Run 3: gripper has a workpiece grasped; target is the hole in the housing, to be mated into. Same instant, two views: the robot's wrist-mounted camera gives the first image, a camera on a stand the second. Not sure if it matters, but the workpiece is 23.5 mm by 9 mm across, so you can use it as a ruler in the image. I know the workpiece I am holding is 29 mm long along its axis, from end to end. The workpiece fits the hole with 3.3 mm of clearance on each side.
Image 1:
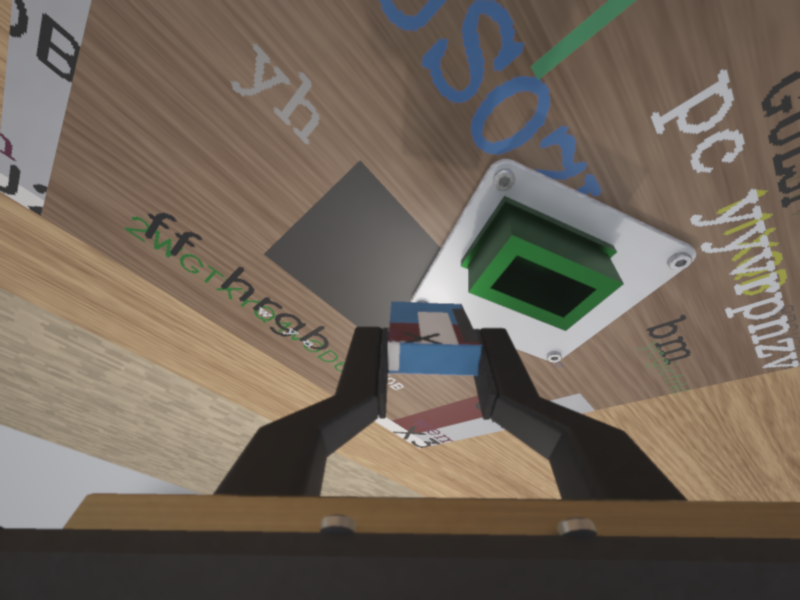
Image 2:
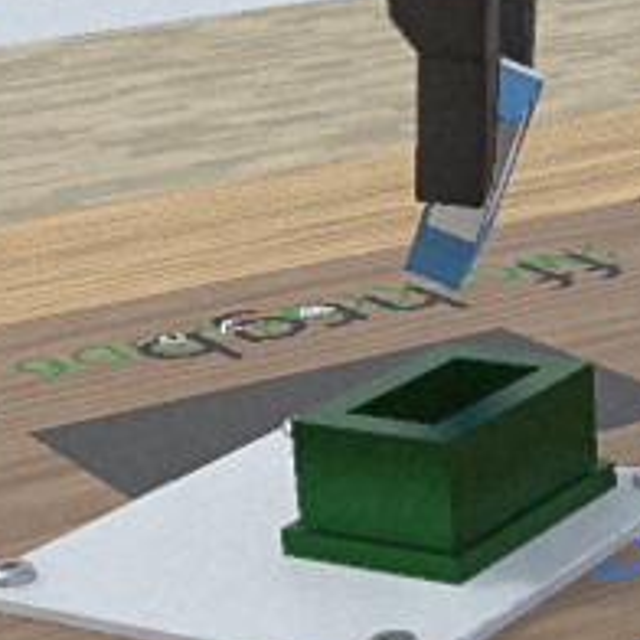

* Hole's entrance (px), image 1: (541, 288)
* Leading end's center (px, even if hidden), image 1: (425, 314)
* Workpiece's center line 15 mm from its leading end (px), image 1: (429, 334)
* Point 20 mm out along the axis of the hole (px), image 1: (553, 334)
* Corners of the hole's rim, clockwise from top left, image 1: (516, 254), (597, 289), (563, 317), (489, 288)
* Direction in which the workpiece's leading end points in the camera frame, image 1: [0.00, -0.35, 0.94]
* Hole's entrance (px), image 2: (445, 389)
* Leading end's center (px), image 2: (446, 253)
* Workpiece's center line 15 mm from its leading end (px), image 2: (475, 170)
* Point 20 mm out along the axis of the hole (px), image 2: (436, 255)
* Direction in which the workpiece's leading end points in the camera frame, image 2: [-0.33, 0.79, 0.52]
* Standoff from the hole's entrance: 0.0107 m
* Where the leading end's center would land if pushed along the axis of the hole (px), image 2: (451, 318)
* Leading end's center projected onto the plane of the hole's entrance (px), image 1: (428, 293)
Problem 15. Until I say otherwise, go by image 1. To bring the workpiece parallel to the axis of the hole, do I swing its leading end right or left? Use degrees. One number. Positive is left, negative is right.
-12
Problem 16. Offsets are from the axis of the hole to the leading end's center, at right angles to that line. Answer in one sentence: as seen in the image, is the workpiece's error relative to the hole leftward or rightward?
Its error is leftward.
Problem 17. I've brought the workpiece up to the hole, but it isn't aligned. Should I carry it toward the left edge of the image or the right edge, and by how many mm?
The right edge, 38.4 mm
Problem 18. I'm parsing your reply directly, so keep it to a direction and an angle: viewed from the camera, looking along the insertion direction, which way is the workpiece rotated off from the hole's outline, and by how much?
counterclockwise 21°
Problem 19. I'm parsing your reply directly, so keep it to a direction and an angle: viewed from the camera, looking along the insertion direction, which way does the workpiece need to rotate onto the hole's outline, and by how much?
clockwise 21°
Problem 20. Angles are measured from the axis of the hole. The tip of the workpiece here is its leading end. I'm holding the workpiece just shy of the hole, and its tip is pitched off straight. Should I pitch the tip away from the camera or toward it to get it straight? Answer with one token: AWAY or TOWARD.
TOWARD
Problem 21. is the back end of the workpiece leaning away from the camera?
no
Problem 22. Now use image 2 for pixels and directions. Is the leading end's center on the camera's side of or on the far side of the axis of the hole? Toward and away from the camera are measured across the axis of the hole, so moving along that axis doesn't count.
Far side
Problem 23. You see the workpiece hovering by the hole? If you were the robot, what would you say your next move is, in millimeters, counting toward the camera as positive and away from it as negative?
+38.4 mm
